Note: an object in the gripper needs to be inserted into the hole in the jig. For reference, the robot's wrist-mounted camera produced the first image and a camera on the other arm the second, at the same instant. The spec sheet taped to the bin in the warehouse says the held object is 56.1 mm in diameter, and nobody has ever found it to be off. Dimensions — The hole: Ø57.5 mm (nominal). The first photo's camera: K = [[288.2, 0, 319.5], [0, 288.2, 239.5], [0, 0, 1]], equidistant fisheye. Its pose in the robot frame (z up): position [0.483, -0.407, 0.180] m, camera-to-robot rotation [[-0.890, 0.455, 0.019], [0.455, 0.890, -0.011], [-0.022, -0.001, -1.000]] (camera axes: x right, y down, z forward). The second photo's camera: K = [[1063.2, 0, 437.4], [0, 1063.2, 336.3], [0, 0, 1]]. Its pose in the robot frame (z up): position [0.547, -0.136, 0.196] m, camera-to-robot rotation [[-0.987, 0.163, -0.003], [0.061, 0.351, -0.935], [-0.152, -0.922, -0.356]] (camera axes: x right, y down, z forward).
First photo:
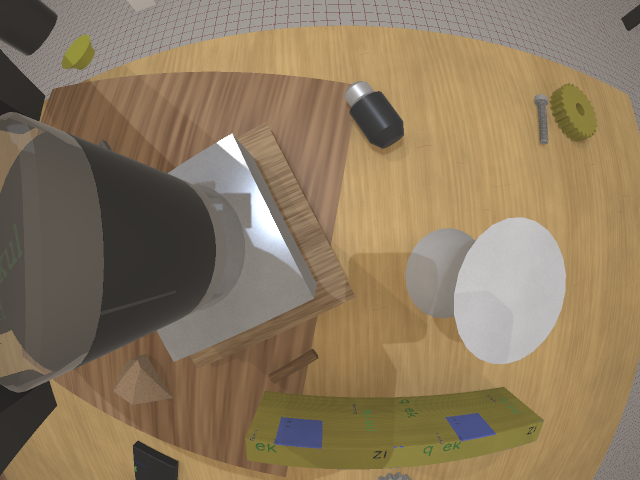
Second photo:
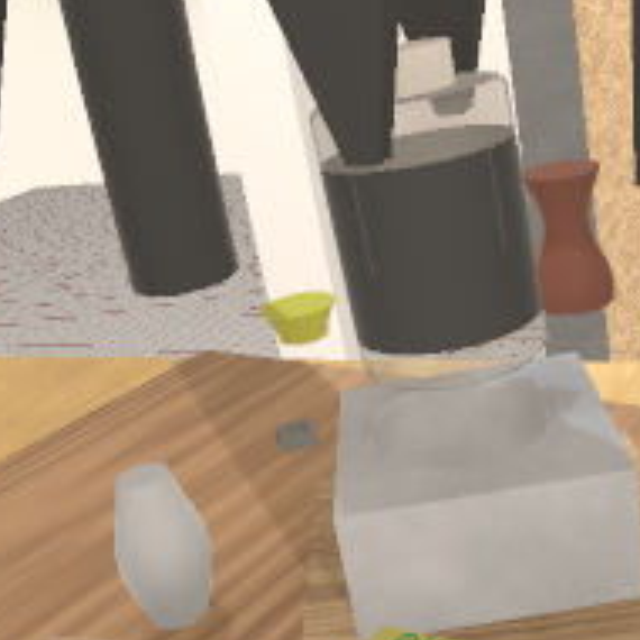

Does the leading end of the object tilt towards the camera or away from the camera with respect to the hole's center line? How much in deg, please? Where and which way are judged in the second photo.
1 degree towards
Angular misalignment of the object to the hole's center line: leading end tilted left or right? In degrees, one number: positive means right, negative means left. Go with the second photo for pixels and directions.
1
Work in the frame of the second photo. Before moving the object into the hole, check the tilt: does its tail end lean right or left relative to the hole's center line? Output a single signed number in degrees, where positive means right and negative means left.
-1
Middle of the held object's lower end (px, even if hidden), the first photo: [166, 248]
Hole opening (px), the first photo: [185, 247]
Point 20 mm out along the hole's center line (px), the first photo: [163, 248]
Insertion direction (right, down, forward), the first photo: [0.02, 0.00, 1.00]
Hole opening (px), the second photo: [457, 419]
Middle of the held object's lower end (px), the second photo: [455, 355]
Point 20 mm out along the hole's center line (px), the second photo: [448, 360]
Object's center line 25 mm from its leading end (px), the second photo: [441, 276]
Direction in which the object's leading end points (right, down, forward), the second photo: [0.18, 0.93, 0.33]
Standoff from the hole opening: 22 mm
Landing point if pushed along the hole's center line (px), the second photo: [466, 420]
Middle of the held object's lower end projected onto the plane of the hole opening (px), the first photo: [190, 247]
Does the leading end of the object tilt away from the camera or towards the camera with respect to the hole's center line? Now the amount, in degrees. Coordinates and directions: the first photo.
2 degrees towards
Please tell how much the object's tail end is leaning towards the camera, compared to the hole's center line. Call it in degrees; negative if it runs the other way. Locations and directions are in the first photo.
-2
